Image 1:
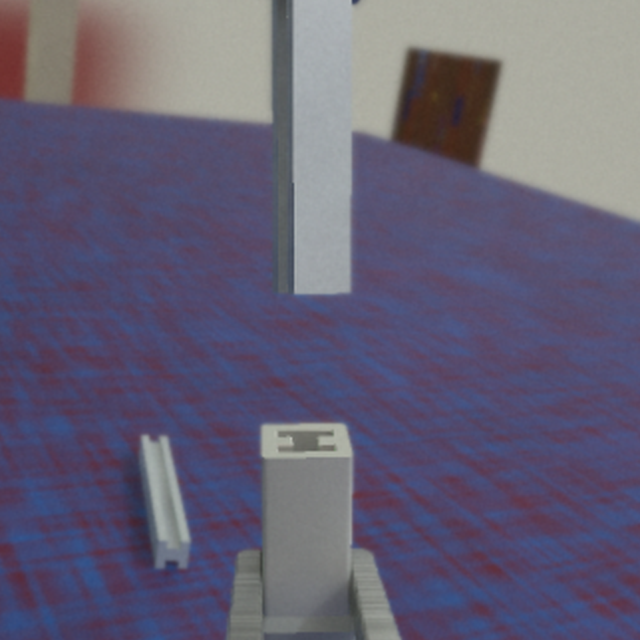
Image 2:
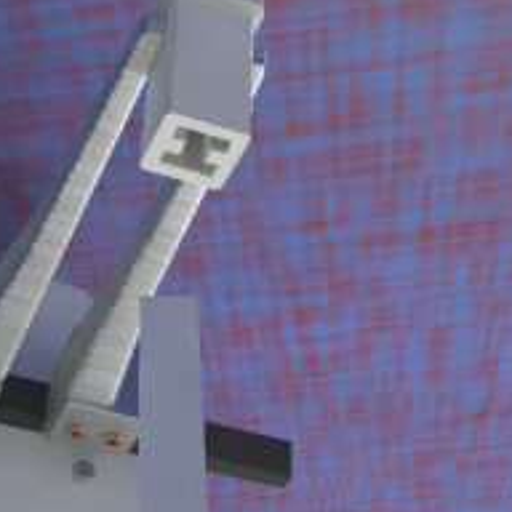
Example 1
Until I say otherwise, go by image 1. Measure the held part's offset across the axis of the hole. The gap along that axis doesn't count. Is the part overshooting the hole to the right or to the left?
right
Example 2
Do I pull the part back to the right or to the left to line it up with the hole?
left
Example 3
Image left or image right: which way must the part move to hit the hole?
Image left
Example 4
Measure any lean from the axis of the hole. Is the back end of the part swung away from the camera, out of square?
Yes
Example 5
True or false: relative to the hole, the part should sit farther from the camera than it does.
True
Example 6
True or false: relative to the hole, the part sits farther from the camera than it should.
False
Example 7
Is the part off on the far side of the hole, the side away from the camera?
No
